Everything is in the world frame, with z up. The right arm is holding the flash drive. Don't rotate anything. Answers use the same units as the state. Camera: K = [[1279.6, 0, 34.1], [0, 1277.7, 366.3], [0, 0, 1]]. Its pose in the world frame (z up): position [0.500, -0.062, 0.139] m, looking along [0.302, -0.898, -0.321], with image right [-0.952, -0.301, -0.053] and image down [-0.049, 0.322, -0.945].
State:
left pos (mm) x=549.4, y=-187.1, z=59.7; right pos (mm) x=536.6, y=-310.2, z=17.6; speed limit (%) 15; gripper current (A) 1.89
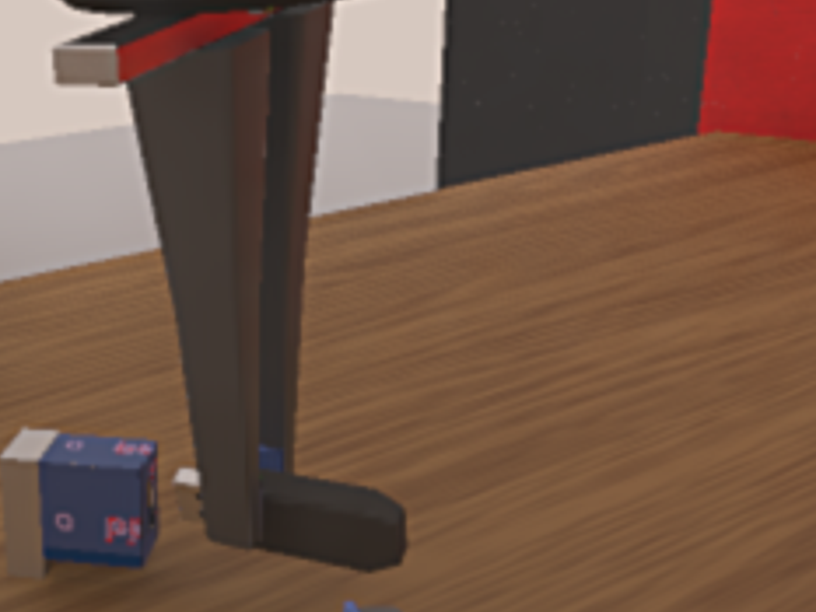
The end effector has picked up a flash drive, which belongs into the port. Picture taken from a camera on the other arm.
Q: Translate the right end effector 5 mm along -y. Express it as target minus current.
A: x=0.0, y=-5.0, z=0.0
